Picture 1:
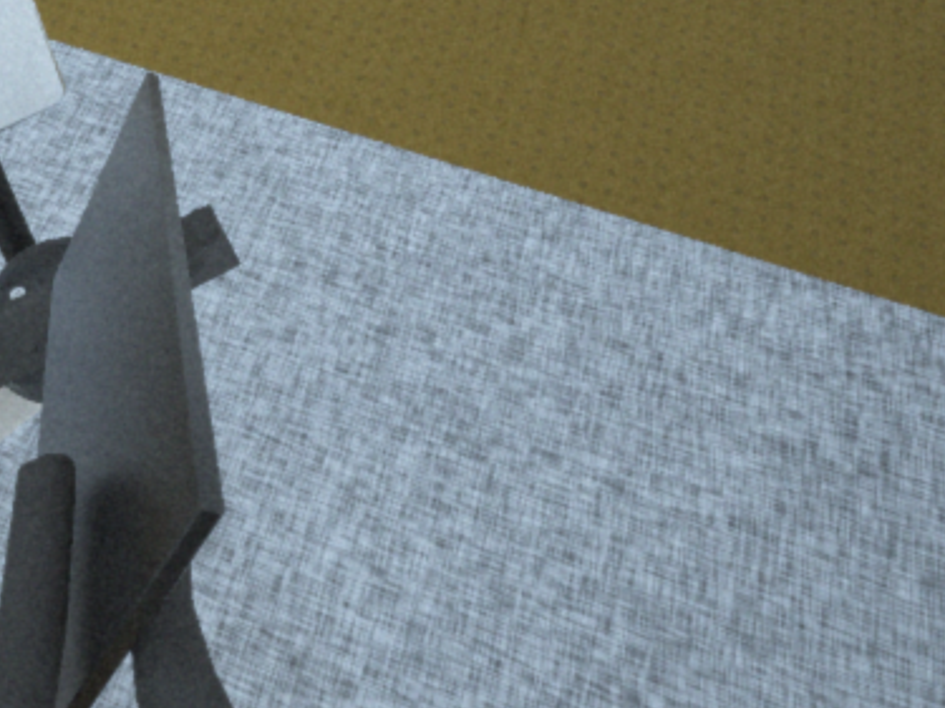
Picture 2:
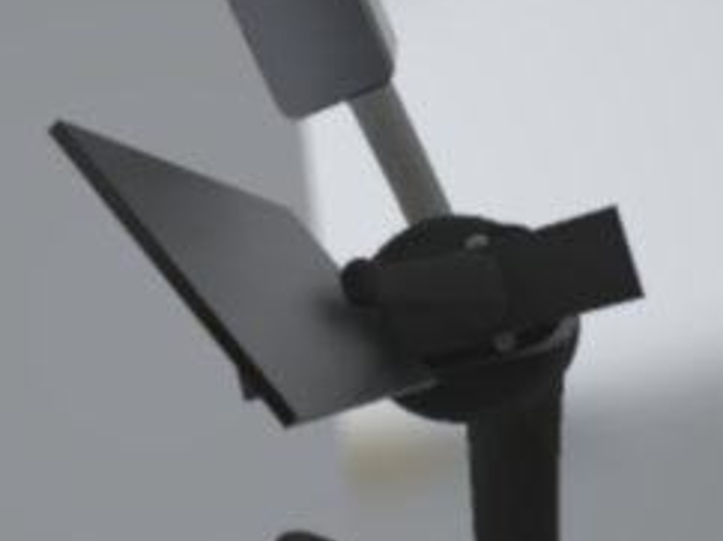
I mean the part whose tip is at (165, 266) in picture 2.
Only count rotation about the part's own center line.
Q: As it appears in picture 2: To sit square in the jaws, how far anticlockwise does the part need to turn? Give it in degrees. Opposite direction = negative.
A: -25
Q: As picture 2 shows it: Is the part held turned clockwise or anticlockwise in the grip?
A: anticlockwise
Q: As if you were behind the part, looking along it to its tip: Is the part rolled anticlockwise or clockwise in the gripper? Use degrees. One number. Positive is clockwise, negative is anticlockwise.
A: 25
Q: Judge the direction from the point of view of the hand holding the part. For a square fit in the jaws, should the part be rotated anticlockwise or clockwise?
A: anticlockwise
